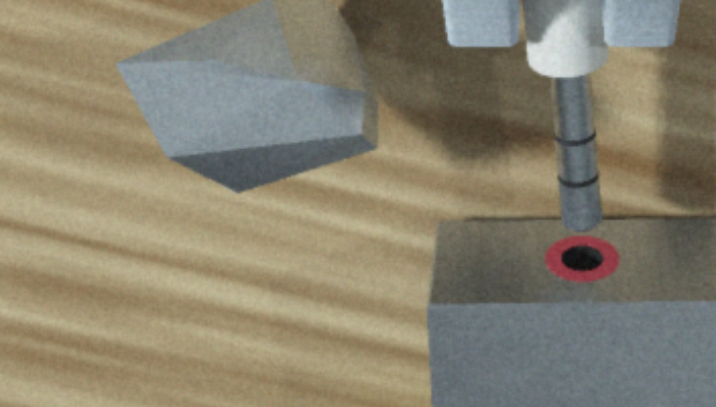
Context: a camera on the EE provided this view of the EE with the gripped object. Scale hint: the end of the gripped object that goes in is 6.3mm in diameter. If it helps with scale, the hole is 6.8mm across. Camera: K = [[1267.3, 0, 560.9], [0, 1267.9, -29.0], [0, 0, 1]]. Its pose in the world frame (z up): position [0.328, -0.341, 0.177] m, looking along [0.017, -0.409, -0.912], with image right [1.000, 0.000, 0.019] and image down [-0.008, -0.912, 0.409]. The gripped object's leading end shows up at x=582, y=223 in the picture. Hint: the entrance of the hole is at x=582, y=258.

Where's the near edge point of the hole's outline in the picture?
x=582, y=271
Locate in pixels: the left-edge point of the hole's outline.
x=560, y=258
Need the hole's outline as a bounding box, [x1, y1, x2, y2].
[561, 245, 603, 271]
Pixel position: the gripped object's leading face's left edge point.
x=568, y=223
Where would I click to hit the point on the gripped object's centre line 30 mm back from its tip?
x=568, y=56
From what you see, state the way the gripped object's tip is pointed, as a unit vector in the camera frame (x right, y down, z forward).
[0.07, 0.89, 0.44]
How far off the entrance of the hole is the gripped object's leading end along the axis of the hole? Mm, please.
6 mm
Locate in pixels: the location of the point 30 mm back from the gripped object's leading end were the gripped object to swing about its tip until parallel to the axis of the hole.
x=583, y=52
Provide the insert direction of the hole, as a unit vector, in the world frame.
[0.00, -1.00, 0.00]
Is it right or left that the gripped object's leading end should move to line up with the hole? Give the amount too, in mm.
0 mm
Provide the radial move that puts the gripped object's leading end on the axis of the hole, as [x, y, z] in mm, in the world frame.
[0.0, 0.0, 0.6]
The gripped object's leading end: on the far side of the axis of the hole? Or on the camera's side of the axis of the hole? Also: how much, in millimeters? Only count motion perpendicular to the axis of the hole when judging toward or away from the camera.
far side, 1 mm
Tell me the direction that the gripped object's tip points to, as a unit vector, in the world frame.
[0.07, -1.00, -0.03]
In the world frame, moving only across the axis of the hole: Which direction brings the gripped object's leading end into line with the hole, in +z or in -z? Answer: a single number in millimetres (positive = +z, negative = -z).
+1
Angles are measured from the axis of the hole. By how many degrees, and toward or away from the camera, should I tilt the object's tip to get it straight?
2 degrees, toward the camera.
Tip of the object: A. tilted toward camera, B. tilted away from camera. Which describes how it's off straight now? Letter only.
B
